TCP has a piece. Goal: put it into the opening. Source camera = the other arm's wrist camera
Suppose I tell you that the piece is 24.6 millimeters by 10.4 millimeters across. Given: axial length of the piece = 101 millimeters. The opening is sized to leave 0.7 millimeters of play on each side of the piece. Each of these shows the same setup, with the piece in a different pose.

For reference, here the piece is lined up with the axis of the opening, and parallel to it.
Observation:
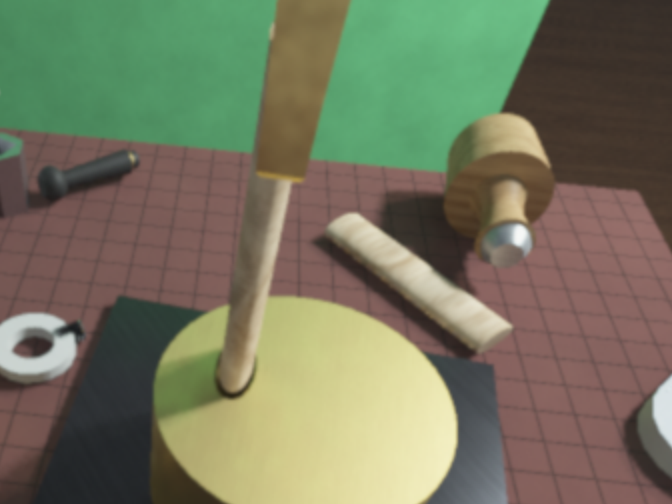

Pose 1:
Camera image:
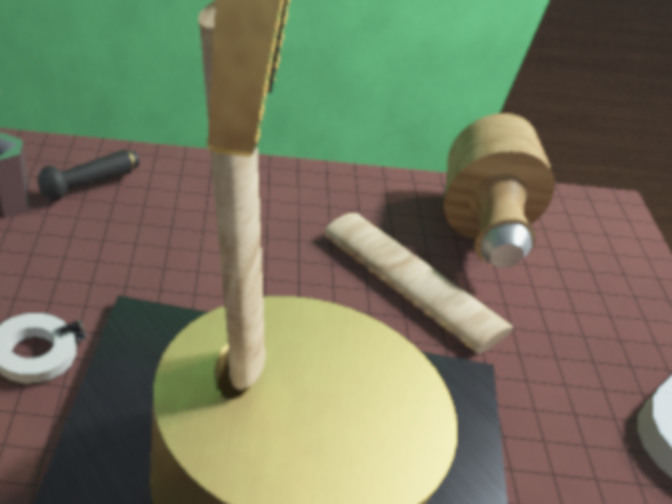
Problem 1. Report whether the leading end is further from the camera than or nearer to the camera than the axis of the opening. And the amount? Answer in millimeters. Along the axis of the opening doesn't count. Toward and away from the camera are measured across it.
0.0 mm

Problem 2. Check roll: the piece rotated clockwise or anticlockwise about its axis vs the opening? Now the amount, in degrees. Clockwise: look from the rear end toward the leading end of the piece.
clockwise, 1.5°

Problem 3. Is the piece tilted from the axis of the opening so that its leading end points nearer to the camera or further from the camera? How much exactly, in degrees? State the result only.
nearer, 5.0°

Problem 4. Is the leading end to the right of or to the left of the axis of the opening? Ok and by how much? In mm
right, 3.5 mm

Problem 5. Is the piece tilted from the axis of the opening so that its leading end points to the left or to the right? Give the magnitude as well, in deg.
right, 11.3°

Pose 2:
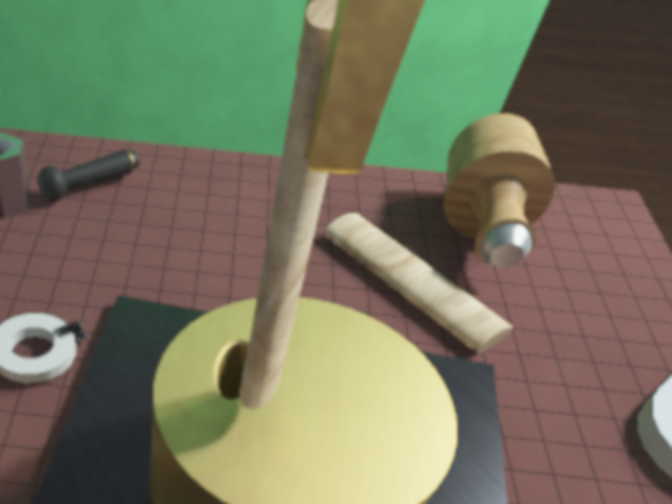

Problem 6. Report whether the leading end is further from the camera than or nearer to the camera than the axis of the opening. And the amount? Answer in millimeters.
nearer, 12.6 mm

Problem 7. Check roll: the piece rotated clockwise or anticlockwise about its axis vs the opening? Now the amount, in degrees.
clockwise, 9.6°

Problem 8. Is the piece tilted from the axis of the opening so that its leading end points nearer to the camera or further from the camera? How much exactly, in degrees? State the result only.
nearer, 4.1°

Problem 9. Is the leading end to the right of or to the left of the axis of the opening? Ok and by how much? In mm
right, 8.5 mm

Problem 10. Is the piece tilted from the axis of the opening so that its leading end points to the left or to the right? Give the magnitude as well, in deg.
right, 0.8°

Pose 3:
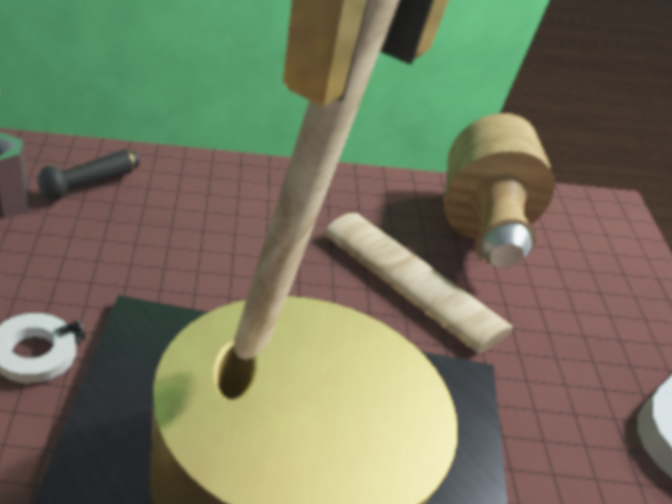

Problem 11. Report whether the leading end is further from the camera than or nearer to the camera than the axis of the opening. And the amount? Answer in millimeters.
nearer, 2.6 mm

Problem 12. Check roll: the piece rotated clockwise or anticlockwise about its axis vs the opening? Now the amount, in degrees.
clockwise, 10.7°

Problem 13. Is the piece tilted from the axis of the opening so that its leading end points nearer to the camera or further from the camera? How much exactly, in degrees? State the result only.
nearer, 1.3°

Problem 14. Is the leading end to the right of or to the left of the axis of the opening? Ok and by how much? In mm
right, 3.6 mm

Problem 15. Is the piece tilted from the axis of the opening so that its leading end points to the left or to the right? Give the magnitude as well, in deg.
left, 5.9°

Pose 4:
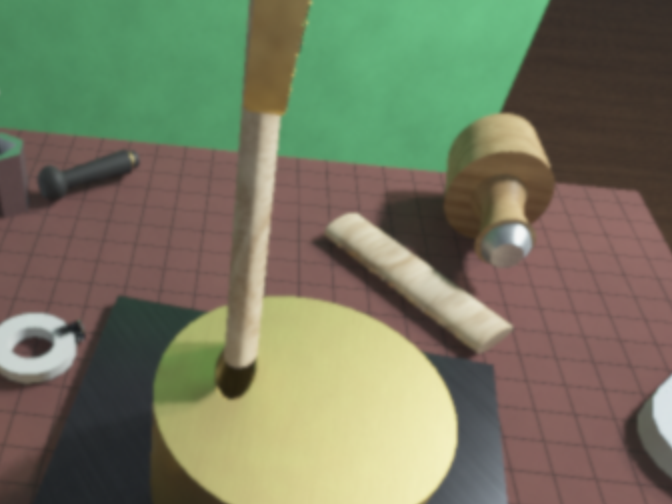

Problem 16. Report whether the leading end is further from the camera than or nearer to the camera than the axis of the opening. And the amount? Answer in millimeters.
further, 2.2 mm

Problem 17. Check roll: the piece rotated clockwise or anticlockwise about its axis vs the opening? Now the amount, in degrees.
0.0°

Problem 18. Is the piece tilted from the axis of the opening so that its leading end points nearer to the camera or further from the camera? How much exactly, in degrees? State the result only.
nearer, 23.0°

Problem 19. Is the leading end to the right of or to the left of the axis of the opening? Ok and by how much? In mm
right, 0.6 mm

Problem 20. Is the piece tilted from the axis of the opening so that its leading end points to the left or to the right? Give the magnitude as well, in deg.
right, 5.2°
